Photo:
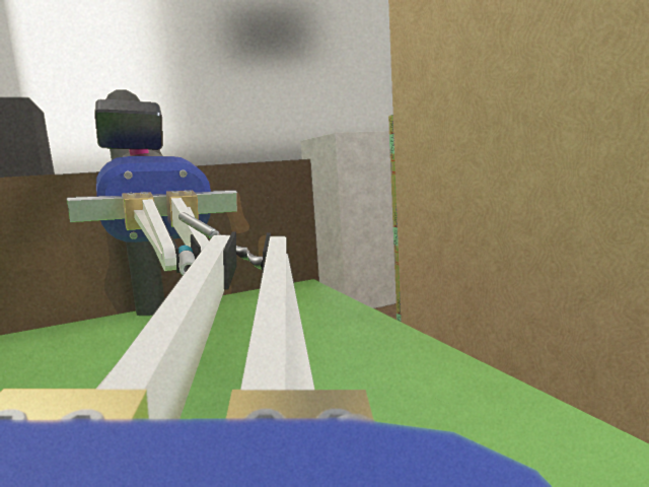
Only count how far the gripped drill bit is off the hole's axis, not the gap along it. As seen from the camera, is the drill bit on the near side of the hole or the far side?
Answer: near
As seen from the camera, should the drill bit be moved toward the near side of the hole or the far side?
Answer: far
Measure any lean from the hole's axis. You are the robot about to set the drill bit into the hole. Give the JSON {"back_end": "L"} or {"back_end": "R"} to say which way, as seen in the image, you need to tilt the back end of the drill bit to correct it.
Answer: {"back_end": "L"}
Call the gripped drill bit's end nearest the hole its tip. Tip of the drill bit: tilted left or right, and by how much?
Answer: Left by 20°
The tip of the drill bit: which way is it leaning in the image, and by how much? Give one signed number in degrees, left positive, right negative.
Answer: 20°
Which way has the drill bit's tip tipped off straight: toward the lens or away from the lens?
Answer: Toward the lens, by 6°.
